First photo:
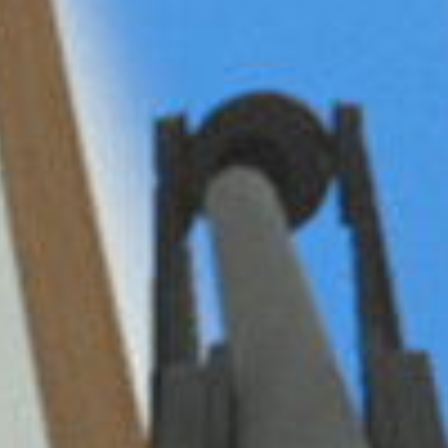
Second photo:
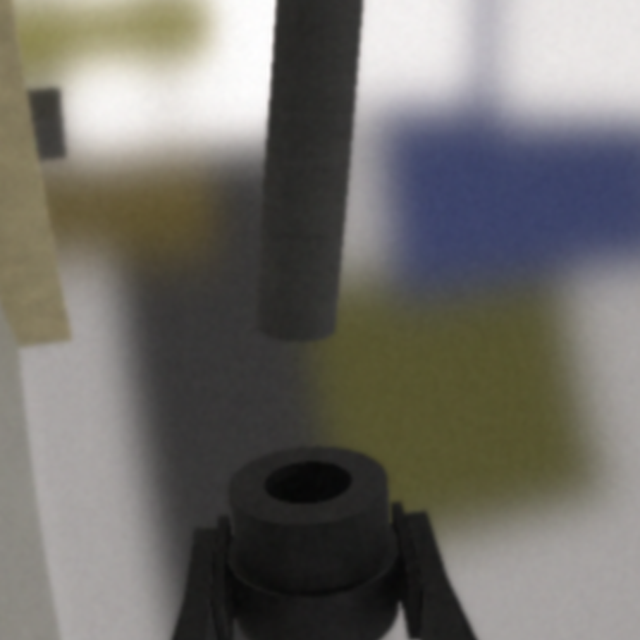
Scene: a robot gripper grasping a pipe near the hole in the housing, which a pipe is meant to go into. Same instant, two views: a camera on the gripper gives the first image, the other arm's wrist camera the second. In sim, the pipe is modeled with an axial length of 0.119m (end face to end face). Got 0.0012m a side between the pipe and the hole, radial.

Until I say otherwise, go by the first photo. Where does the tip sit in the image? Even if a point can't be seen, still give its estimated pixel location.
[240, 202]
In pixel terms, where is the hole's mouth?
[253, 173]
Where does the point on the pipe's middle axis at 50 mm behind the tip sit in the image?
[262, 293]
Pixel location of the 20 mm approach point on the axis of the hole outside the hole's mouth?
[242, 186]
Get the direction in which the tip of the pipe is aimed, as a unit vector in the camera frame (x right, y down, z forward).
[-0.04, -0.04, 1.00]
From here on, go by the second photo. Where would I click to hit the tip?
[295, 325]
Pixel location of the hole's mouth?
[308, 481]
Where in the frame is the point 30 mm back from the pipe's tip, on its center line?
[312, 96]
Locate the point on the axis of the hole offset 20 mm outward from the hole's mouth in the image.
[298, 353]
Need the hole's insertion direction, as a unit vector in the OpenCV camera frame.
[0.07, 0.96, 0.29]
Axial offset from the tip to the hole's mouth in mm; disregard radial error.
24.6 mm
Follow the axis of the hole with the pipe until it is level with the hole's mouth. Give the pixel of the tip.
[307, 488]
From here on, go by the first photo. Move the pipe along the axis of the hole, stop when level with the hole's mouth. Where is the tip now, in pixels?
[253, 184]
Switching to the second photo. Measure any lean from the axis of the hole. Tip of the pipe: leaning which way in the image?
Left
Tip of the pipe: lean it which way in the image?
Right
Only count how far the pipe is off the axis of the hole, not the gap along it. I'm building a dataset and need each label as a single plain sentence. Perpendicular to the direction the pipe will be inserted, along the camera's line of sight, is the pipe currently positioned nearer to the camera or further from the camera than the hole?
It is positioned nearer to the camera.
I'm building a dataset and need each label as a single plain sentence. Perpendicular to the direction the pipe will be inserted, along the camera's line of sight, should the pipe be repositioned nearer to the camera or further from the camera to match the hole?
It should be repositioned further from the camera.
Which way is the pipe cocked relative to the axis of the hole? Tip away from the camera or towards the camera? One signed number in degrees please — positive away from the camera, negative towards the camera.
6
